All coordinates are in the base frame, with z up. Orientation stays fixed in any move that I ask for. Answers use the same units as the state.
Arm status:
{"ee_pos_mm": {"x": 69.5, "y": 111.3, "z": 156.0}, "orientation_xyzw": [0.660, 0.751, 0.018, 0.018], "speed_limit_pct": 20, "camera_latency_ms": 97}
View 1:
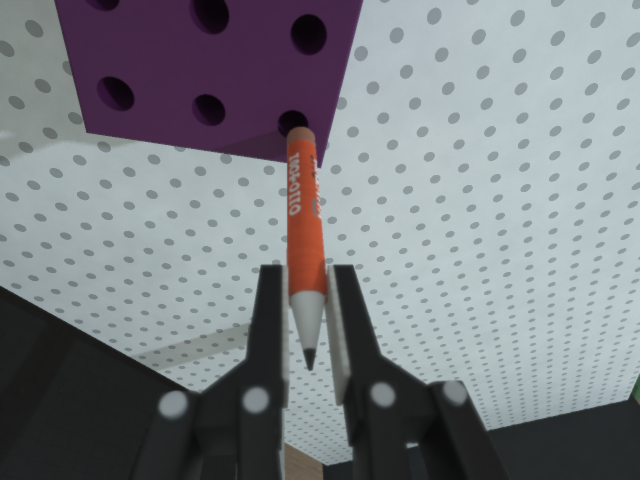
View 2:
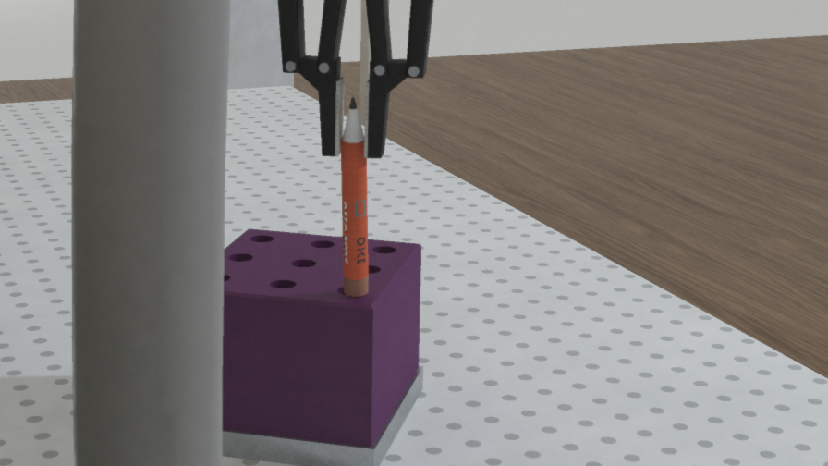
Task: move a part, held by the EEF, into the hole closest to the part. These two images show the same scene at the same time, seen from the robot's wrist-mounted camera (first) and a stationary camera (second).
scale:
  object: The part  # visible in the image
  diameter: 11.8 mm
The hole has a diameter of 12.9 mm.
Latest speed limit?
20%
